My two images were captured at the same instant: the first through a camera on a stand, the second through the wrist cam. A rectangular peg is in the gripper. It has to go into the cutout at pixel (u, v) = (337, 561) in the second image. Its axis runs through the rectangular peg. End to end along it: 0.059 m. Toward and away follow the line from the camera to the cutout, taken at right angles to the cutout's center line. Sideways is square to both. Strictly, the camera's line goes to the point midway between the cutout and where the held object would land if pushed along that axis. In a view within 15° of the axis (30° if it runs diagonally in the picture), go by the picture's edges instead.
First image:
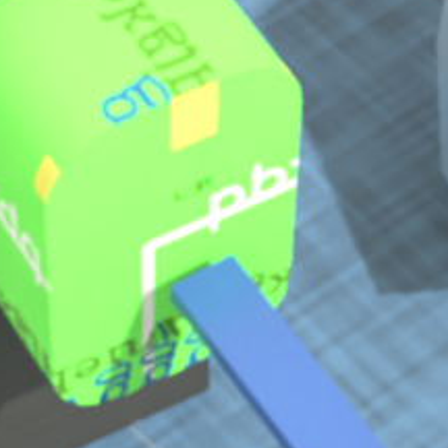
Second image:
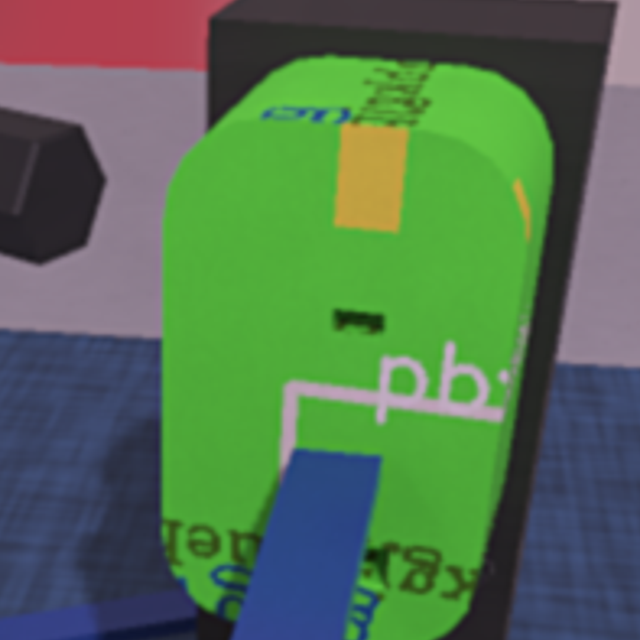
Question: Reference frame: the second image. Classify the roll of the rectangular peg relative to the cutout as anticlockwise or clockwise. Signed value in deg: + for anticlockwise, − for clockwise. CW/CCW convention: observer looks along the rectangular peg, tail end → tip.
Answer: 1
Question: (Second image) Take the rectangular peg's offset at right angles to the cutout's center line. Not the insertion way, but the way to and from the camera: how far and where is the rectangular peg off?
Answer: 12.0 mm too close to the camera
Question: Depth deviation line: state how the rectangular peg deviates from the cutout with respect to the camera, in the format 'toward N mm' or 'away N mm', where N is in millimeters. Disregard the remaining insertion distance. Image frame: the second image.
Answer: toward 12.0 mm
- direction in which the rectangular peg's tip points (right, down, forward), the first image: [-0.52, -0.71, 0.48]
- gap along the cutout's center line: 3.0 mm
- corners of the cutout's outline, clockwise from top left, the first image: [155, 324], [226, 293], [225, 313], [155, 345]
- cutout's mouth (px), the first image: [190, 319]
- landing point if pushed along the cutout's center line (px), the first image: [188, 259]
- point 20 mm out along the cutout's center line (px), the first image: [273, 436]
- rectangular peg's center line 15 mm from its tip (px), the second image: [312, 555]
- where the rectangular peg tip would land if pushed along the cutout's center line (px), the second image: [343, 451]
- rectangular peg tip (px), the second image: [336, 465]
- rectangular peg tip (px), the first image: [201, 276]
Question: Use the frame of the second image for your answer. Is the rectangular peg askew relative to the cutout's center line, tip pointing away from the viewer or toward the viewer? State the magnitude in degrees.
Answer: 4° toward
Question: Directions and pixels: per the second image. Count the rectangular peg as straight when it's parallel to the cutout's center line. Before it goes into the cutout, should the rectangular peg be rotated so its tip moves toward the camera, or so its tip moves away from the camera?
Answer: It should be rotated so its tip moves away from the camera.
